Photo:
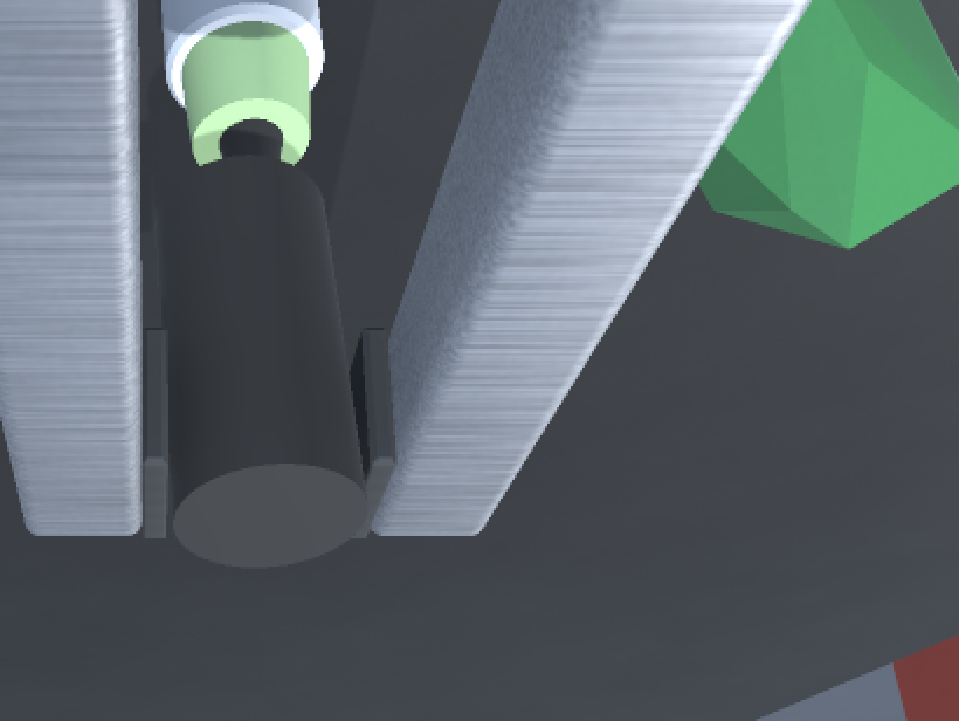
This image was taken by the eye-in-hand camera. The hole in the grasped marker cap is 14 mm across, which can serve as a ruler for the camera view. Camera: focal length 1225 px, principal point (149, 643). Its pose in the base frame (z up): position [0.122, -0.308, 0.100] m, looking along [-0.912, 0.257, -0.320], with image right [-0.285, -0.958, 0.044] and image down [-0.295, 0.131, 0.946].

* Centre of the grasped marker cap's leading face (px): (239, 220)
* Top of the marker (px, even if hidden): (255, 190)
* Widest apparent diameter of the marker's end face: 40 px
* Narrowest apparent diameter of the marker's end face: 26 px
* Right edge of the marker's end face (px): (275, 188)
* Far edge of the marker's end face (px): (256, 203)
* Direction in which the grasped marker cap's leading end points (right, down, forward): [-0.05, -0.90, 0.44]
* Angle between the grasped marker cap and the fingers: 83°
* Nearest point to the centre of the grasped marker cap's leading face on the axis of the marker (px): (258, 233)
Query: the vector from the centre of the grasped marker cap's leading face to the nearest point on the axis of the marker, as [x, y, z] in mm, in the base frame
[-2.6, -1.3, 0.0]
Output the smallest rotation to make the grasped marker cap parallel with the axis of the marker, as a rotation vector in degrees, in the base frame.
[-2, -7, 0]
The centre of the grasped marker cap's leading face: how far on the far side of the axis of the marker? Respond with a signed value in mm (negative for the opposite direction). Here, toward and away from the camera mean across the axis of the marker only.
-2.3
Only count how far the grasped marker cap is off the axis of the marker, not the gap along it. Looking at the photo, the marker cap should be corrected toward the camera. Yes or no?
No
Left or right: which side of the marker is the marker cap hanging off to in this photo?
left
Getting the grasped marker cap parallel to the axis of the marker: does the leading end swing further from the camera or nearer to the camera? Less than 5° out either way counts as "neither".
Nearer
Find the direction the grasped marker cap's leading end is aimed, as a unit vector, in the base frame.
[-0.12, 0.04, -0.99]
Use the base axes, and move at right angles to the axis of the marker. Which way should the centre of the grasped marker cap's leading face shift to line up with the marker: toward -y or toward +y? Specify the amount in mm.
-y, 1.3 mm
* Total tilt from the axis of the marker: 7°
